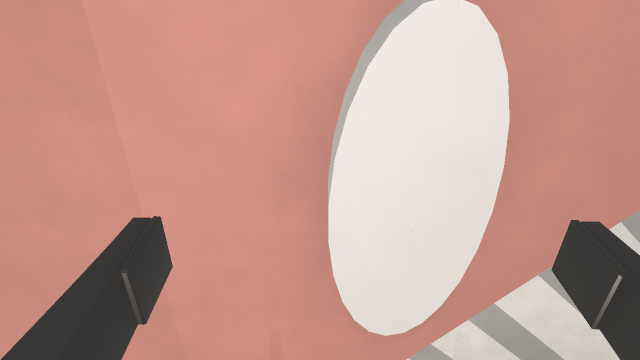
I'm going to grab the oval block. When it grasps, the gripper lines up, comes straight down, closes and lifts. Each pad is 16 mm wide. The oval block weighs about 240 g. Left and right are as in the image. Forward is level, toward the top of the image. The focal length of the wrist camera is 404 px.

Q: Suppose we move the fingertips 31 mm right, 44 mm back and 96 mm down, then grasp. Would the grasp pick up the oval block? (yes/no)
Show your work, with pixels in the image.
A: Open fingertips: [310, 188] and [500, 190]
Their height above the table: 10 mm
Way in: clear.
The fingers overlap it by 15 mm from their tips.
Width at the pads: 76 mm
Once gripped, the pads press on it head-on.
Weight: about 240 g
Center of mass: [406, 192], 1 mm horizontally from the middle of where it's gripped
The pads can hold that.
Answer: yes

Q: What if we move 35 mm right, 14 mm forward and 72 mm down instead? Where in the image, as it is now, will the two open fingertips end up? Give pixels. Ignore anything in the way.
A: [316, 91] and [567, 93]

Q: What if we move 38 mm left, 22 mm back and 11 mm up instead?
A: [15, 341] and [399, 345]

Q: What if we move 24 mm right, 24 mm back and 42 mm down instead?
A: [284, 218] and [547, 220]

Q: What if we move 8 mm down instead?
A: [178, 220] and [543, 224]
